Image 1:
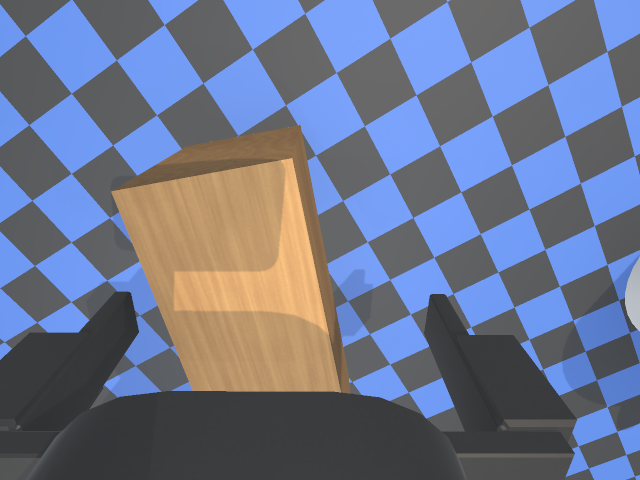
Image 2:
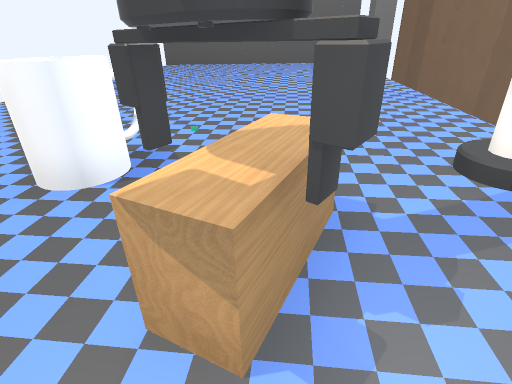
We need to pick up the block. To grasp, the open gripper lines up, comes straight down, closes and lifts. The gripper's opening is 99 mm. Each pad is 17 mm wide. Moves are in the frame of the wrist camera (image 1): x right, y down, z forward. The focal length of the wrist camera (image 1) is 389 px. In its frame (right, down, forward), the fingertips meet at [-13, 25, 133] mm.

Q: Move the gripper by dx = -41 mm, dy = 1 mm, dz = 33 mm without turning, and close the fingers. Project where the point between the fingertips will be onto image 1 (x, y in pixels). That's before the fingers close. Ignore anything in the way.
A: [193, 300]

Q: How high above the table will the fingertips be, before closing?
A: 34 mm

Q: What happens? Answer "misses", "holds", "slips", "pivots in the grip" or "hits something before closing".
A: hits something before closing

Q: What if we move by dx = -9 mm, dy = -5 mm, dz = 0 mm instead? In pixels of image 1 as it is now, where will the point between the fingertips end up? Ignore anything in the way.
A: [256, 299]

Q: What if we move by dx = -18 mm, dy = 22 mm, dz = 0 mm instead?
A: [230, 376]
